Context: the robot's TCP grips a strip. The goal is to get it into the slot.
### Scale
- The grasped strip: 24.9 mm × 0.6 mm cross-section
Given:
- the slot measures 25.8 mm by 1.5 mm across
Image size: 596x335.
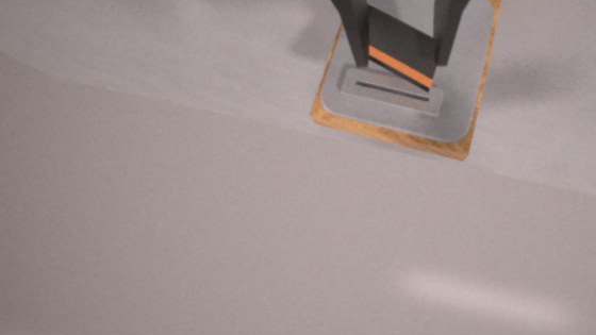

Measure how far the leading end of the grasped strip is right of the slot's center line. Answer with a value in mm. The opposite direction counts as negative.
2.0

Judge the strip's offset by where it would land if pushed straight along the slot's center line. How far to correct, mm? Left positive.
2.0 mm

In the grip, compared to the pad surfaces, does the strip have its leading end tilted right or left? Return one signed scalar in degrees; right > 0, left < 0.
-4

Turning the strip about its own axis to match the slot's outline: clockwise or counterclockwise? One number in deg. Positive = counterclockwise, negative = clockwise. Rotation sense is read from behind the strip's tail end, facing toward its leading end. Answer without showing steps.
16

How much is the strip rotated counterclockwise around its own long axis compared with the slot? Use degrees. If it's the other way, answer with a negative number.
-16

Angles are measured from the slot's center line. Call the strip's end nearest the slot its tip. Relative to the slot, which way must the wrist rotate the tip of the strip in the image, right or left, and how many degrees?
Right, 4 degrees

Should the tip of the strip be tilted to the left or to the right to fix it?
The tip should be tilted to the right.

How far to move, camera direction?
5.1 mm toward the camera.

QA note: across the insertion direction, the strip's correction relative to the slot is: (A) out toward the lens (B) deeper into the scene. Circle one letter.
A

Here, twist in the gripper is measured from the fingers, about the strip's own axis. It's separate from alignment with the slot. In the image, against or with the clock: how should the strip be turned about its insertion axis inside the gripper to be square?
against the clock

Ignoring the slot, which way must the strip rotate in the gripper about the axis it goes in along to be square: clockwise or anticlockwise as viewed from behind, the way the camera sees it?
anticlockwise

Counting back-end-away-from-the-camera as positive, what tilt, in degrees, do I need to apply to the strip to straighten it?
-4 degrees

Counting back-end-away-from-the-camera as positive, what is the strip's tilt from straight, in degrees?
4 degrees
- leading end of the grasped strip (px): (396, 74)
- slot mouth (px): (391, 90)
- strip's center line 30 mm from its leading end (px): (402, 26)
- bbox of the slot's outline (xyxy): [354, 80, 429, 101]
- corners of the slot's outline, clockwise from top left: (356, 80), (429, 97), (428, 101), (354, 83)
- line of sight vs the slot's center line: 20°
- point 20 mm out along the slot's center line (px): (390, 67)
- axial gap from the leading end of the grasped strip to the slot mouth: 1.9 mm
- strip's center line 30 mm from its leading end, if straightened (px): (394, 33)
